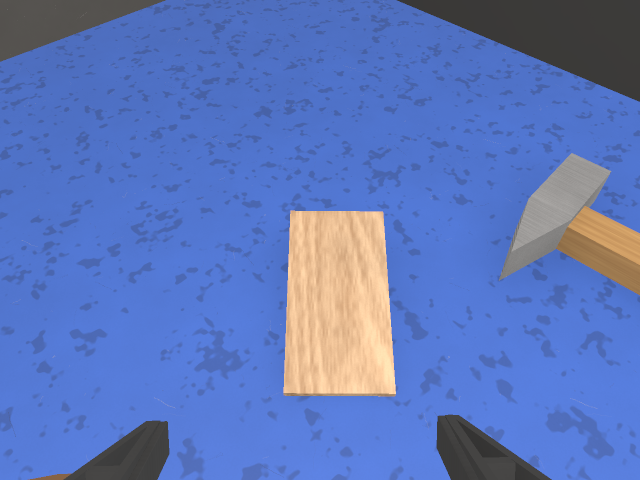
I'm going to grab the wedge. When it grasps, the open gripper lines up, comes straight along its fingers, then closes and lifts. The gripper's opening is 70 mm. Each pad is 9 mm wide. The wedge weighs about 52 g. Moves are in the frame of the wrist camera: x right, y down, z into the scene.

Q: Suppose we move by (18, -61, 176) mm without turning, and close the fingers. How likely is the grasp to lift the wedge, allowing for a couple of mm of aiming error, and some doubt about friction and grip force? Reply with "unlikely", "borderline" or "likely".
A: unlikely

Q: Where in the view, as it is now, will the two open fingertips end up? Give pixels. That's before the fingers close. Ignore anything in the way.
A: (284, 222) and (402, 221)

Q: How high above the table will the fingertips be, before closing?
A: 29 mm
